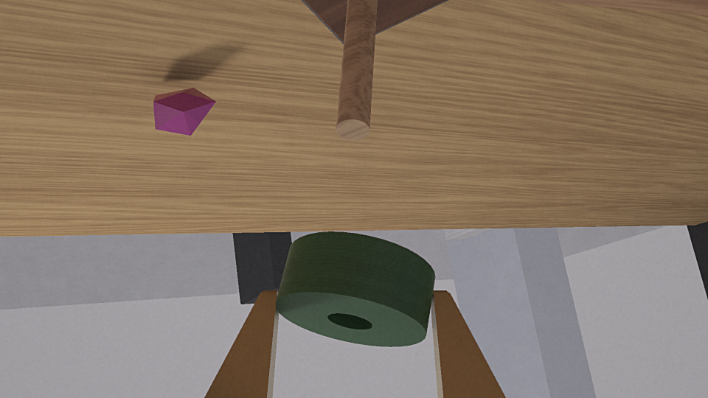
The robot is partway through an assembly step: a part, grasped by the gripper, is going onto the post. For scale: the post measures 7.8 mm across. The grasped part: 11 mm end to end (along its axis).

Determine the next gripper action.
Swing the part's rear end 8° to the right and 5° nearer to the camera, pivoting on its leading end. Shift the part 3.8 mm to the left and 9.0 mm further from the camera. Then guide it straight on.
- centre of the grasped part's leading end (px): (362, 264)
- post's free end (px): (352, 130)
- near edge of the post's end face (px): (353, 119)
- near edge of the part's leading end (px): (364, 233)
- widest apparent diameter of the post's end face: 34 px
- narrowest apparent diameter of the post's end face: 21 px
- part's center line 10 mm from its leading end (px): (351, 314)
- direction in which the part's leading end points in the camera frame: [0.20, -0.87, 0.45]
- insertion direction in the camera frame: [0.06, -0.85, 0.53]
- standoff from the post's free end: 38.6 mm
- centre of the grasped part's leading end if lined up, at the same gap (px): (341, 283)
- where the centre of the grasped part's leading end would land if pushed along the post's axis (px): (371, 105)
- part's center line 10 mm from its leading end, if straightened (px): (359, 313)
